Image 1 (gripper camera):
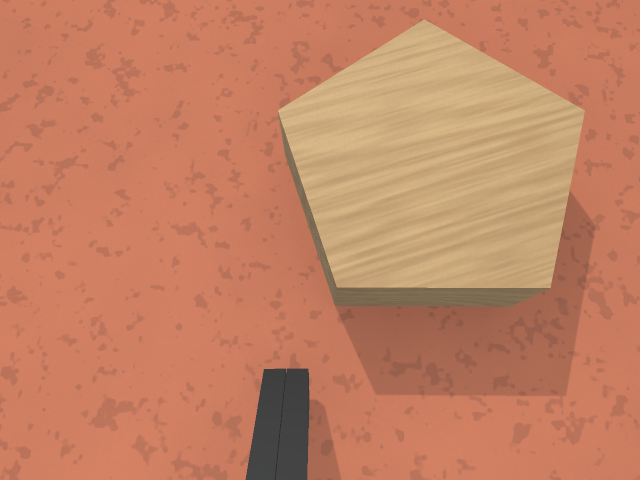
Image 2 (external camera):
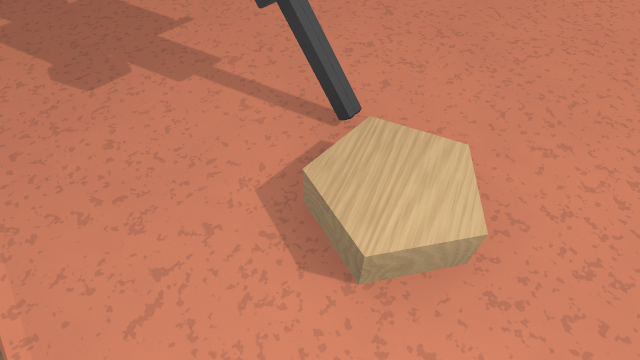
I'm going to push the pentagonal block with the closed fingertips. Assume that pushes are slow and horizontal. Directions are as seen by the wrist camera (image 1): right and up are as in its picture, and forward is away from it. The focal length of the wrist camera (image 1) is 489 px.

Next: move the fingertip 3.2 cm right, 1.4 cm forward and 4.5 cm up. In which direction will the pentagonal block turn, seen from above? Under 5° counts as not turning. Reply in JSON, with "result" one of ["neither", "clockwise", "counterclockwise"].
{"result": "neither"}
